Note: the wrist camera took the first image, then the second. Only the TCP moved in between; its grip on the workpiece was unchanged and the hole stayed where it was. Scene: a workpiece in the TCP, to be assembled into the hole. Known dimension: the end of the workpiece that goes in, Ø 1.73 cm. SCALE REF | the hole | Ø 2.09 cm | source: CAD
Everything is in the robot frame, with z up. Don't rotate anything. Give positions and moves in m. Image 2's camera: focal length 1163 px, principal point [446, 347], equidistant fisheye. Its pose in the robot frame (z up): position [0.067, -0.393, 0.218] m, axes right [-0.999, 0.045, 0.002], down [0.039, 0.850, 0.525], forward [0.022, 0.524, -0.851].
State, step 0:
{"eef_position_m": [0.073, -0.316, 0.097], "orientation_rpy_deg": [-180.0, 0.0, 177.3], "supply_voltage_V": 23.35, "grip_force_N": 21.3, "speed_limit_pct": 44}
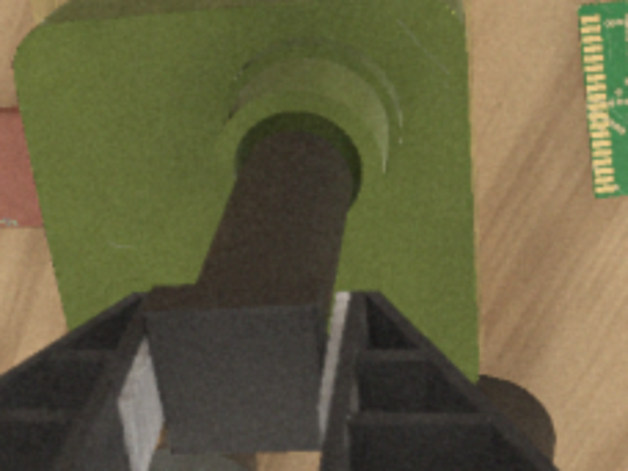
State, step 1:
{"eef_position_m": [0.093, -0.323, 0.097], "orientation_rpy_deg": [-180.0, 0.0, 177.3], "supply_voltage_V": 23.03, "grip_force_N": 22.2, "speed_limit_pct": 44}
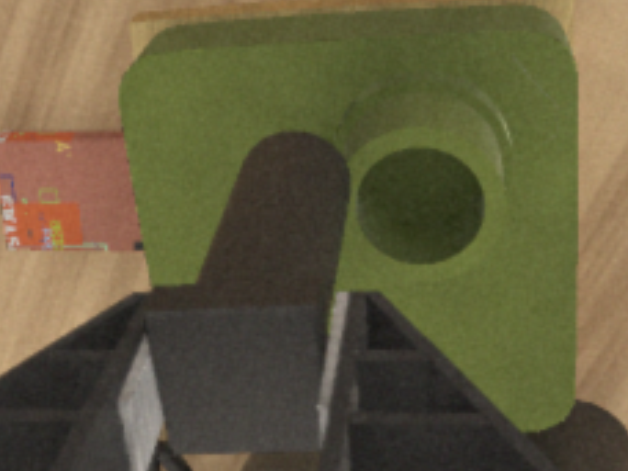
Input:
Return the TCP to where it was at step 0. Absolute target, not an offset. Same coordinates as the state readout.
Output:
[0.073, -0.316, 0.097]

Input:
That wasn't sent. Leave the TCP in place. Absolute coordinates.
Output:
[0.093, -0.323, 0.097]
